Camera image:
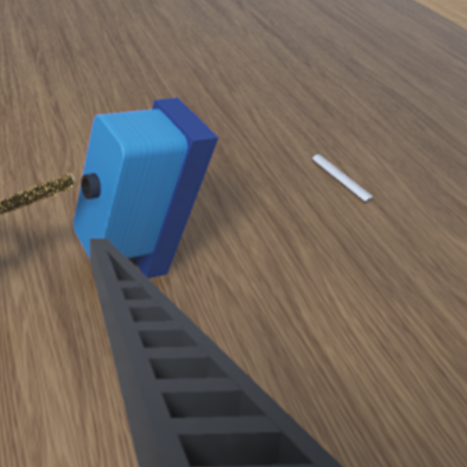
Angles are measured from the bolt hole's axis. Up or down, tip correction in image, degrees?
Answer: Down 13°
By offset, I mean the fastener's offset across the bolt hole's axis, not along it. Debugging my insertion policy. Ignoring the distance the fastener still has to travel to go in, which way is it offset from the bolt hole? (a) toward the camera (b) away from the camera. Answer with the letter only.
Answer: a
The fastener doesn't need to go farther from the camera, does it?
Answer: Yes, it does.
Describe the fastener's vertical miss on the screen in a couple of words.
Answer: Too far up
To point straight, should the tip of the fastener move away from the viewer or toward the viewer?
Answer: away
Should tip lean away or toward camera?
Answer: away
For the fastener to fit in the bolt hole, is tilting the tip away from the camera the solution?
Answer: Yes
